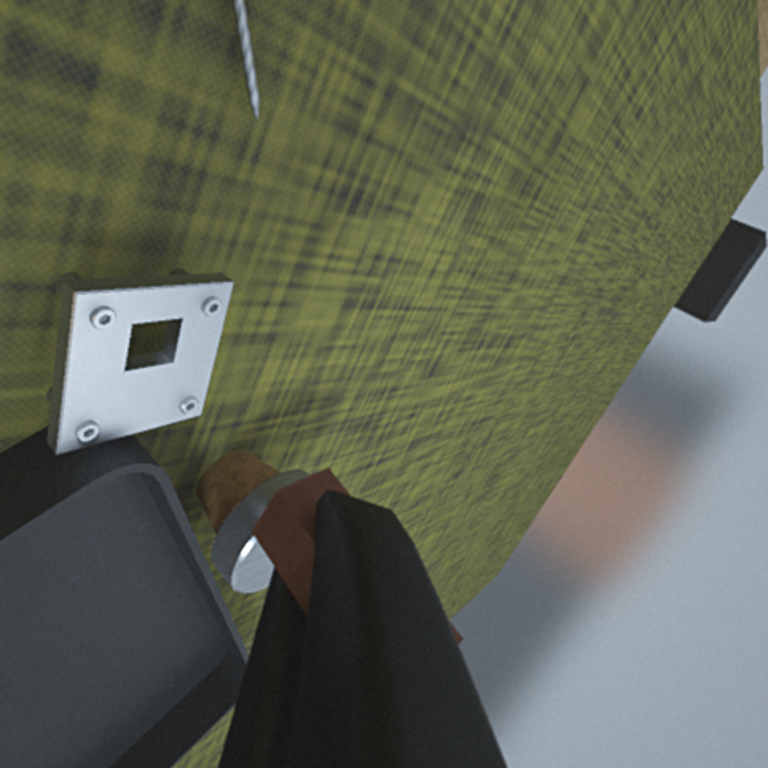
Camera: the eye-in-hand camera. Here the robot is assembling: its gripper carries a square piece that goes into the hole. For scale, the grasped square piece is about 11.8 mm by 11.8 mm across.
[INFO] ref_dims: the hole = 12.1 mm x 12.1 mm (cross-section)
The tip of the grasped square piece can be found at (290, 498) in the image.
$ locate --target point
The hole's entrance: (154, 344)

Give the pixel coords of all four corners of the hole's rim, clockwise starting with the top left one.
(131, 323), (183, 317), (174, 362), (123, 372)

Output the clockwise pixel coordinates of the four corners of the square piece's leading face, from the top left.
(277, 490), (328, 467), (301, 506), (250, 531)

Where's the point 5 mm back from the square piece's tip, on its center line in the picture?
(307, 522)

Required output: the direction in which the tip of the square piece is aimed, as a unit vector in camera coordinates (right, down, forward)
[-0.63, -0.67, 0.40]

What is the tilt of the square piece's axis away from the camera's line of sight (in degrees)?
74 degrees

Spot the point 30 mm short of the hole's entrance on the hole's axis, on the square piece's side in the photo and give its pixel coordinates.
(234, 423)

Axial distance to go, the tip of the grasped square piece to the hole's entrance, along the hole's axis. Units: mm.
50.5 mm

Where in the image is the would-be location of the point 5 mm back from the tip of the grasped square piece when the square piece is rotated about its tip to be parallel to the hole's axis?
(309, 518)

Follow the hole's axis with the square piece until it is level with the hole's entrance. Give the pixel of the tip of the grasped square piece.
(140, 346)

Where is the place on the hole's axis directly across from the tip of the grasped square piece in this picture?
(303, 492)

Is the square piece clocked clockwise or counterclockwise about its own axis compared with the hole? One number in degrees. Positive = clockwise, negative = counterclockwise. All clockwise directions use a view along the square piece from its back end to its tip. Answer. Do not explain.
0

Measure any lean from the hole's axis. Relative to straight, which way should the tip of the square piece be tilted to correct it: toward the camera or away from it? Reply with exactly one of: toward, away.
away

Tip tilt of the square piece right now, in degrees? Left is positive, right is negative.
-8°

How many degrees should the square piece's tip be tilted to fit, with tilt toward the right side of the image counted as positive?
-8°

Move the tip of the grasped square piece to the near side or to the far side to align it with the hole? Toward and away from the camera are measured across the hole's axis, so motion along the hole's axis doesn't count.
Far side

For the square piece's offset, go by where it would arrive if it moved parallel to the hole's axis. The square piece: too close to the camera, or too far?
Too close

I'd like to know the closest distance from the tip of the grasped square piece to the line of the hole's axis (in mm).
3.1 mm
